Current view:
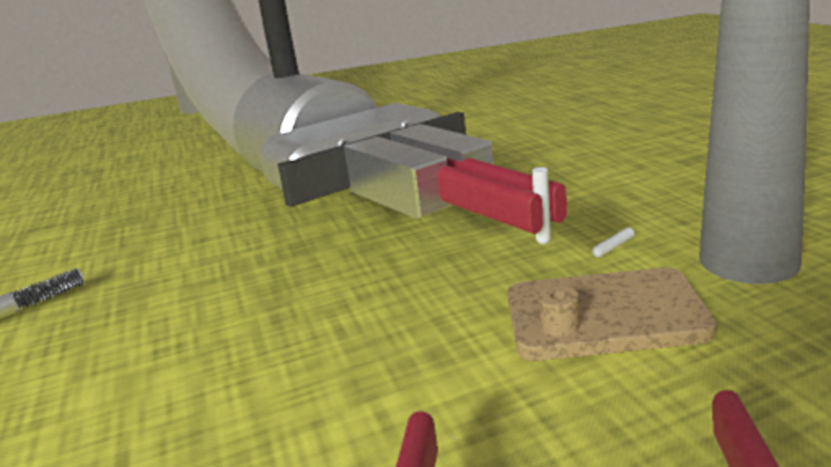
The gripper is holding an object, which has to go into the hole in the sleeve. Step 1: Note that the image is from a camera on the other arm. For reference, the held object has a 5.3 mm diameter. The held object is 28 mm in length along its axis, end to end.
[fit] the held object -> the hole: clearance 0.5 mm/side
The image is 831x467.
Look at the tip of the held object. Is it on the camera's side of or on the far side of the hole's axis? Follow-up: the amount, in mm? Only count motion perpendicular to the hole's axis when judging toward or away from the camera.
Far side, 3 mm
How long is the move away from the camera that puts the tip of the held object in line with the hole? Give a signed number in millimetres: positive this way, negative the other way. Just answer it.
-3
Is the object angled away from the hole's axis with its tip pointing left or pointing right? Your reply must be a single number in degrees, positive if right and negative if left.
0
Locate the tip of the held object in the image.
(543, 243)
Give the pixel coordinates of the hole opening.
(558, 295)
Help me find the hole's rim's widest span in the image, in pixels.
17 px
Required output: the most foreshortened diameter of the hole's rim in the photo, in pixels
9 px
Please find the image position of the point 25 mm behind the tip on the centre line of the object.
(540, 178)
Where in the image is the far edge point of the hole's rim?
(558, 291)
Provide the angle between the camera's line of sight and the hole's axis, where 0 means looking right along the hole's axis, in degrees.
60 degrees
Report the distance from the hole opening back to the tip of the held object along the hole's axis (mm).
20 mm
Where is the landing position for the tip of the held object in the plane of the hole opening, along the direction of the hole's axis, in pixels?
(546, 292)
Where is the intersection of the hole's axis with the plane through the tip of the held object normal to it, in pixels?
(555, 246)
